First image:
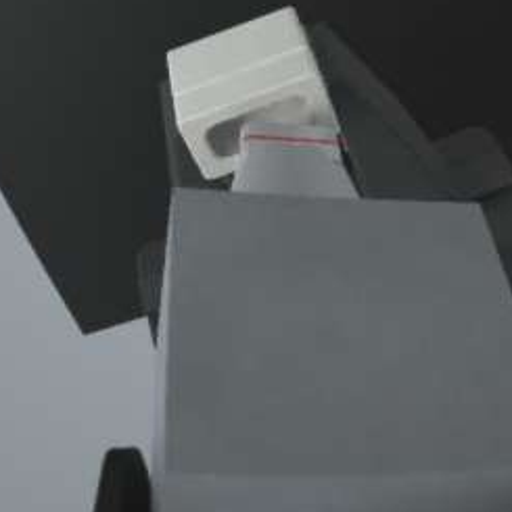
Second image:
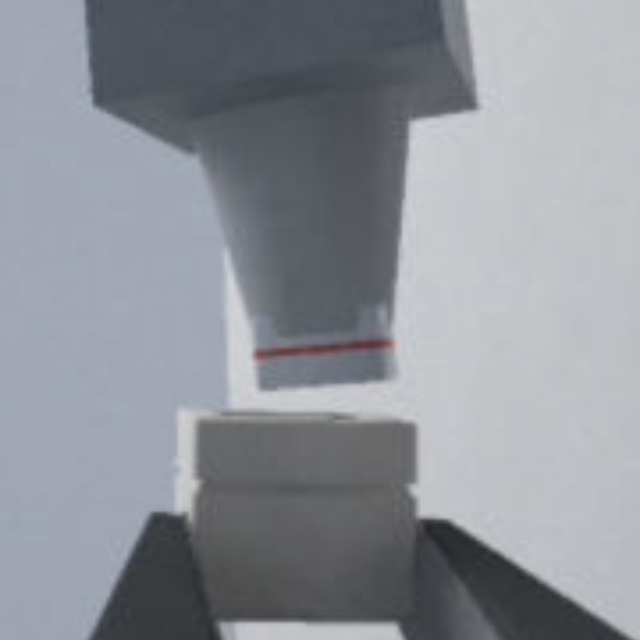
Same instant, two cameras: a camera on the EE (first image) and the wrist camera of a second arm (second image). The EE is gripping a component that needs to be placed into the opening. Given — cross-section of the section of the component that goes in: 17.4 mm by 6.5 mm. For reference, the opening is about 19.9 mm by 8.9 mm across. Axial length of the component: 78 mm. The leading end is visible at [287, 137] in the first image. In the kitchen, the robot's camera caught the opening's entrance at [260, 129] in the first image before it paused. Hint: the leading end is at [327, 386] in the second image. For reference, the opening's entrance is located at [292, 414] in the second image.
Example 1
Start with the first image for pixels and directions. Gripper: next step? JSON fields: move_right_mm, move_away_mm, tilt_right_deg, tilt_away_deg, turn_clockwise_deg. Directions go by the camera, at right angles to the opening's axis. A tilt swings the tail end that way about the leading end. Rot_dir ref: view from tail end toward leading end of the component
{"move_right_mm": -4.3, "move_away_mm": -0.3, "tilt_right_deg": 6, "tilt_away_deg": 4, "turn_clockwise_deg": -26}

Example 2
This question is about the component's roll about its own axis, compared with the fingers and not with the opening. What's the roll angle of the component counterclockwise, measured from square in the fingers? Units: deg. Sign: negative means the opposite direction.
-17
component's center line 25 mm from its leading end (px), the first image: [300, 235]
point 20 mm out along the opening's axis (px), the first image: [281, 205]
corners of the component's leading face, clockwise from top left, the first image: [244, 120], [335, 127], [328, 153], [240, 146]
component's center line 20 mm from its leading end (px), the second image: [310, 230]
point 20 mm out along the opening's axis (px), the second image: [294, 256]
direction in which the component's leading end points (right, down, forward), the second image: [0.08, 0.98, -0.16]
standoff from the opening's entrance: 0.0037 m
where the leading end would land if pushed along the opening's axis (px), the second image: [326, 416]
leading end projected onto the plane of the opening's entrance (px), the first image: [283, 124]
